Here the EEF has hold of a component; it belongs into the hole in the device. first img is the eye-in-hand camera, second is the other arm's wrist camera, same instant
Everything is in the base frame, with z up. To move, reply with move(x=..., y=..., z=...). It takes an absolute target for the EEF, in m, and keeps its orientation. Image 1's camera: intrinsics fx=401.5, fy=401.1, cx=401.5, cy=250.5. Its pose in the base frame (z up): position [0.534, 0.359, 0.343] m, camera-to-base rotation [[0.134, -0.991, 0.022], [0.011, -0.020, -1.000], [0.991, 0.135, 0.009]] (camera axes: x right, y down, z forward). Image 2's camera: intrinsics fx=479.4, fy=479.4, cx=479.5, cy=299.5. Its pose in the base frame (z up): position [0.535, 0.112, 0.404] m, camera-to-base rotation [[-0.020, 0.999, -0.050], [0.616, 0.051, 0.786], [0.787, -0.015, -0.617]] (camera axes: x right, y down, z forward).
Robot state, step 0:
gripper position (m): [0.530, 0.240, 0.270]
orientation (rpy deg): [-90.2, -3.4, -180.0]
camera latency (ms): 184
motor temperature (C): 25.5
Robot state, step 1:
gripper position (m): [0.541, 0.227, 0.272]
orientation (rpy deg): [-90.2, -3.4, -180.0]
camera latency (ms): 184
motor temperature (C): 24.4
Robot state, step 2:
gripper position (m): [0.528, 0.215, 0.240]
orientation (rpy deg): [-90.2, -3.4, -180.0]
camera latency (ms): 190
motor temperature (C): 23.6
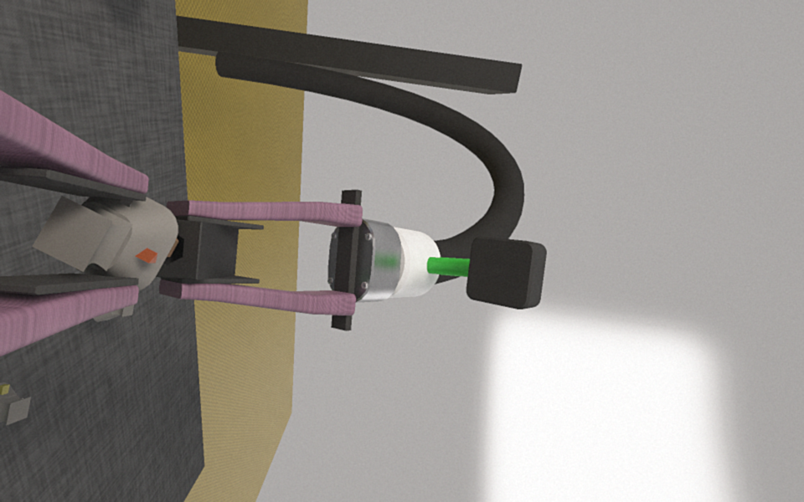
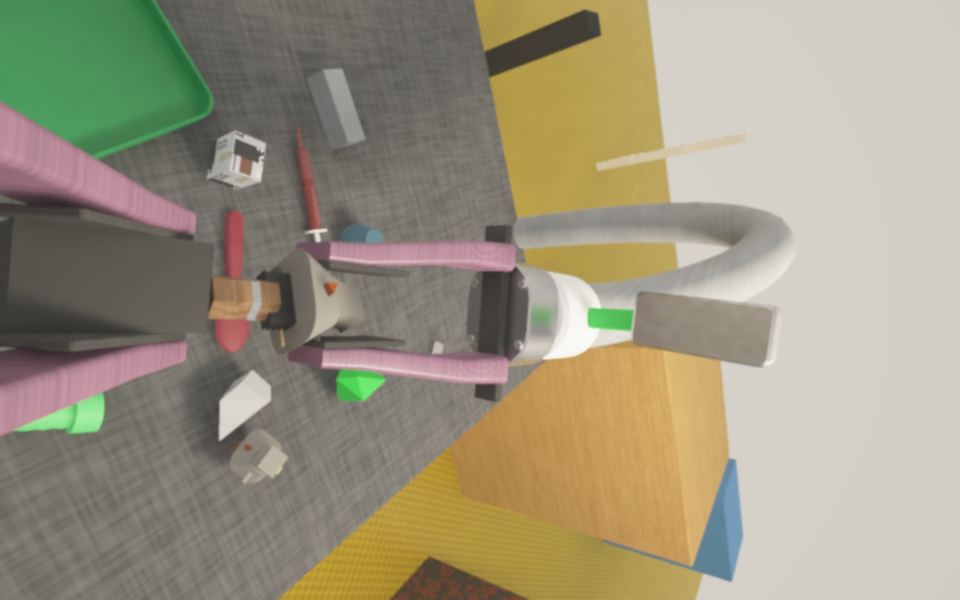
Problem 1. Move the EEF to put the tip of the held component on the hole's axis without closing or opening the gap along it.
move(x=0.526, y=0.215, z=0.240)

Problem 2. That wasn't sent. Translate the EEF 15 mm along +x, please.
move(x=0.543, y=0.215, z=0.240)

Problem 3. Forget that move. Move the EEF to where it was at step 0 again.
move(x=0.530, y=0.240, z=0.270)
